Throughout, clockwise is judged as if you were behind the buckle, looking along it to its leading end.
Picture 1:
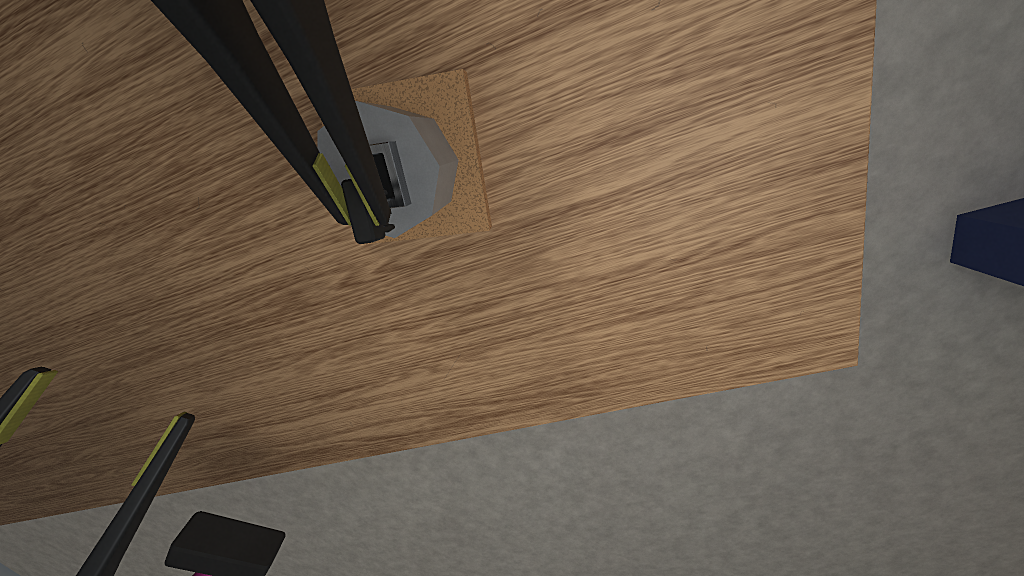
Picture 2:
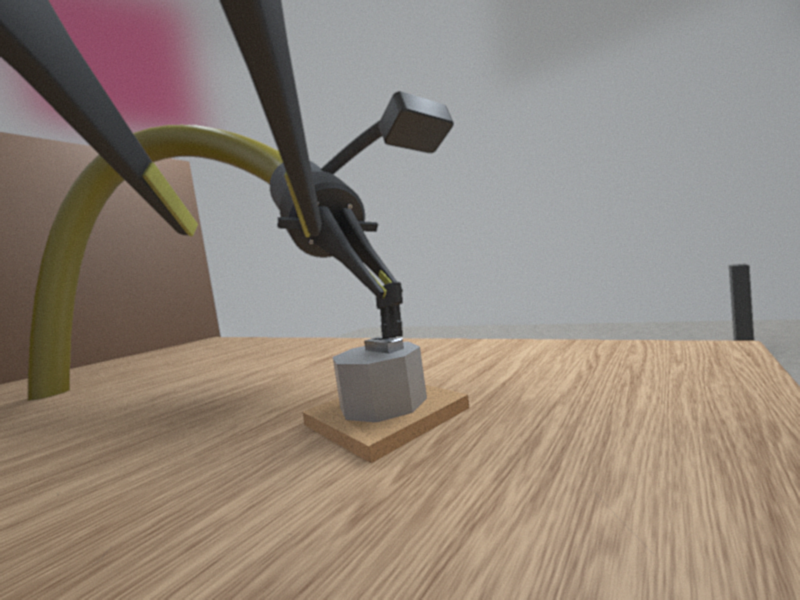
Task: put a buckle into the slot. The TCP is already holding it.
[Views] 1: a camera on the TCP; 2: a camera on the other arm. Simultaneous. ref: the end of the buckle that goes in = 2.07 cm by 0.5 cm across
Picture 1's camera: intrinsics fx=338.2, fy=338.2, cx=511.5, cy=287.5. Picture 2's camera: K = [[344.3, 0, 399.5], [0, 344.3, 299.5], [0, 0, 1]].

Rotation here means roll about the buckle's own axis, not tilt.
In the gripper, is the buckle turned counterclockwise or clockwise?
Counterclockwise
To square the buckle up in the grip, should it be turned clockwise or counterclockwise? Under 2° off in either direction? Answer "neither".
Clockwise
